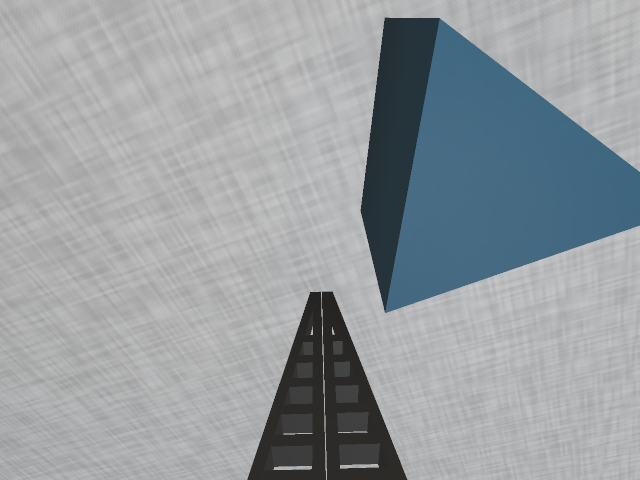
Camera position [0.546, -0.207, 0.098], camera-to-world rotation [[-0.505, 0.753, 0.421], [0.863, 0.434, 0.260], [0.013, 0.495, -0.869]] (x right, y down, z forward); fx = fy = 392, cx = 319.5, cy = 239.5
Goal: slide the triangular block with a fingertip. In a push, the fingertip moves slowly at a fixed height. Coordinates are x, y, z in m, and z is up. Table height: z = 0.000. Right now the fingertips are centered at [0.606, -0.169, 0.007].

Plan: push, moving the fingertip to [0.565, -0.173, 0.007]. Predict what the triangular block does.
It slides, and turns clockwise by about 25° (seen from above).
